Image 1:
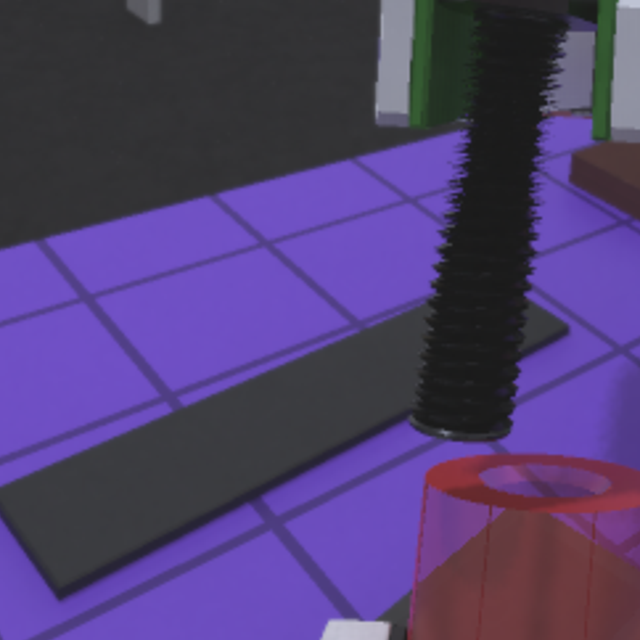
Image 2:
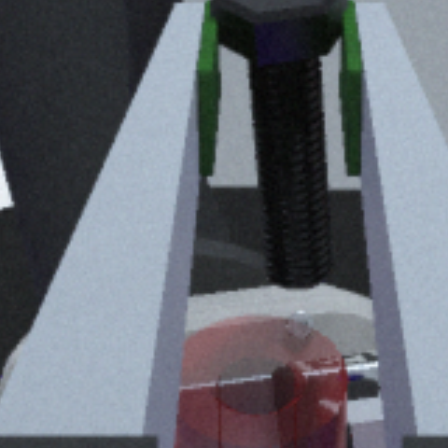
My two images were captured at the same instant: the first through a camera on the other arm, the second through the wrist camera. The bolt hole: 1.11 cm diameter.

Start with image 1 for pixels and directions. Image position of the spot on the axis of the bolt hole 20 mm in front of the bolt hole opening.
(563, 283)
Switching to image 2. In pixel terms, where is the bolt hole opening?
(257, 377)
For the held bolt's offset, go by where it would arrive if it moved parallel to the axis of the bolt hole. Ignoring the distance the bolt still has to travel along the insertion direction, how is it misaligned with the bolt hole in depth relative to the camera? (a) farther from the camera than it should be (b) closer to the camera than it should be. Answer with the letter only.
a
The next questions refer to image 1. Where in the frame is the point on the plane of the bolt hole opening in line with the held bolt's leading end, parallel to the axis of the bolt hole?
(451, 507)
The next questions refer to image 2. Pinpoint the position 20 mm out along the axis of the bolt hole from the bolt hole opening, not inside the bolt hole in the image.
(255, 266)
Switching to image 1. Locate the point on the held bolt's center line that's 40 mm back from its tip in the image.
(523, 7)
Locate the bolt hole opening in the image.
(545, 480)
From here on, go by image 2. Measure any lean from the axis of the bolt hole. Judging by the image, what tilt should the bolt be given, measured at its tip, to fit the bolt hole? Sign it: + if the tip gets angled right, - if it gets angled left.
-3.7°
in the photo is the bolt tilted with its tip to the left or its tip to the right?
right
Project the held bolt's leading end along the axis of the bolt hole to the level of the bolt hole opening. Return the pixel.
(299, 306)
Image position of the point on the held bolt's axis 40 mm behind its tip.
(281, 24)
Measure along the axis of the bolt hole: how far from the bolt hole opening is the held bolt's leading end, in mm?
7 mm
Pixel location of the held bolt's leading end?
(299, 270)
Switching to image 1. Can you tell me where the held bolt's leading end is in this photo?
(459, 428)
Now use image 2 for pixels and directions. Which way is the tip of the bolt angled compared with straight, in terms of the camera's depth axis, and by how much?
Toward the camera, 2.8°
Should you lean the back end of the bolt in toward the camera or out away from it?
toward
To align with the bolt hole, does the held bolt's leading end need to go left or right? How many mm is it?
left, 6 mm
